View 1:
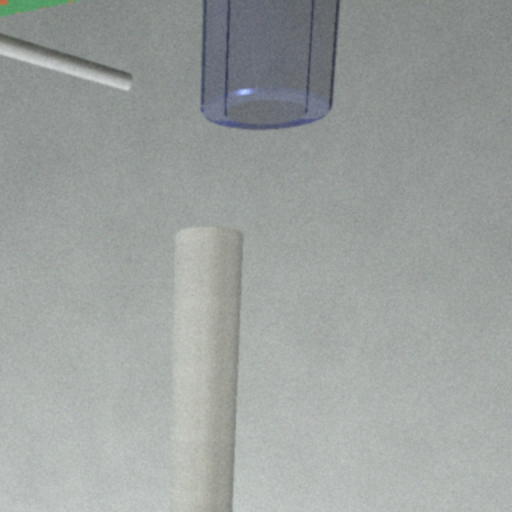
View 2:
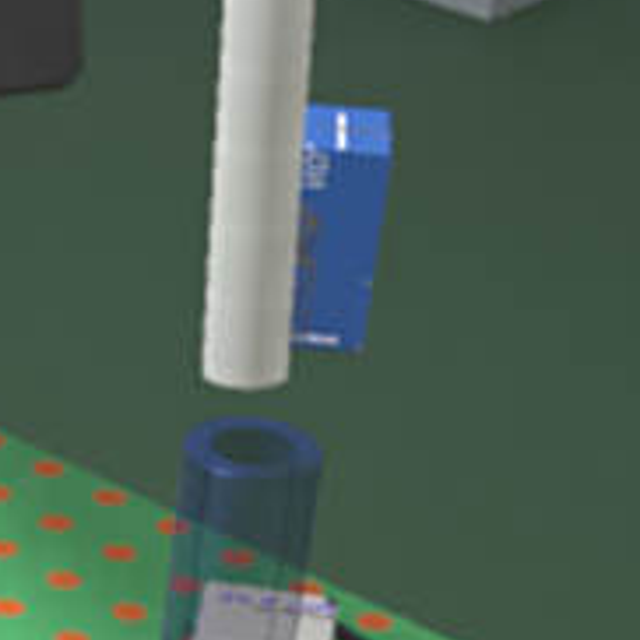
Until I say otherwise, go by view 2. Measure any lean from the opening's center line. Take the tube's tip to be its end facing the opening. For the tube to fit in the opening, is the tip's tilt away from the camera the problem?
No

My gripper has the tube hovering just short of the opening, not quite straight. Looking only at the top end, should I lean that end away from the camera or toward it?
Toward the camera.

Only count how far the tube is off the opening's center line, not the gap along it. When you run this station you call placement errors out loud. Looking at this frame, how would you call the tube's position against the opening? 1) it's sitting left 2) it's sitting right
1

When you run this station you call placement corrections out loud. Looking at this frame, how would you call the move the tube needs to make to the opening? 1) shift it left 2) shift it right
2

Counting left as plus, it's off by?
2 mm

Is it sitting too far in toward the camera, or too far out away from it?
Too far in toward the camera

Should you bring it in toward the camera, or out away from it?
Out away from it

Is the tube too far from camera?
No

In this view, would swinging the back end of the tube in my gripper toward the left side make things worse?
Yes

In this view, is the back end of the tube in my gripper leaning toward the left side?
Yes
